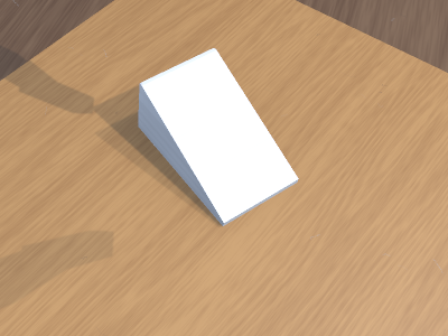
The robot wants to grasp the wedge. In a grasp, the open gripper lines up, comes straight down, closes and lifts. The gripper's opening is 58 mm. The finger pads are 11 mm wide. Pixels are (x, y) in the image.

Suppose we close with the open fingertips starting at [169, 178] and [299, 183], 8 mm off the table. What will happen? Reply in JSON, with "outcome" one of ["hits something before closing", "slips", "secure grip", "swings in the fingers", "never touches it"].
{"outcome": "slips"}
